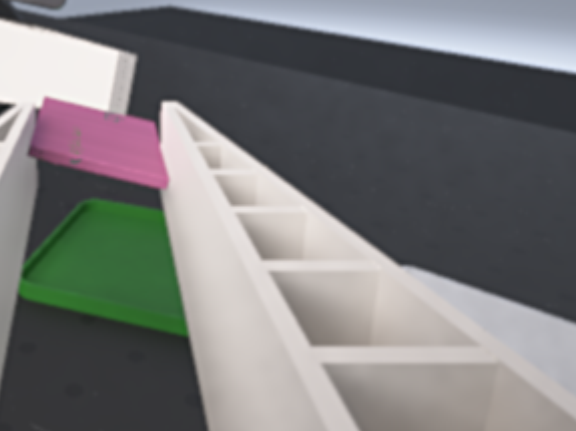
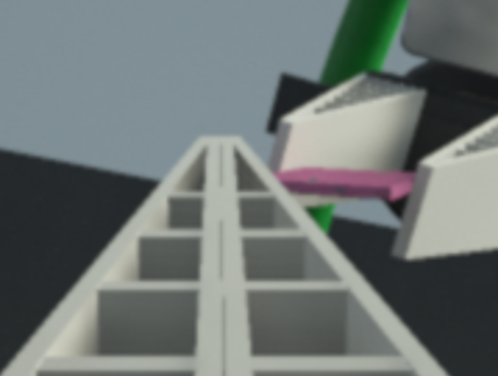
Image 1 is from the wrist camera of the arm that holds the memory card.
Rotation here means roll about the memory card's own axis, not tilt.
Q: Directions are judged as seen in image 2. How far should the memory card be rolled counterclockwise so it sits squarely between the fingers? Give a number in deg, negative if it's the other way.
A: -14

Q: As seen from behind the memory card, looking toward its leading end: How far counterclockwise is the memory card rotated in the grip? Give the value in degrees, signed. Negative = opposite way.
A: -14
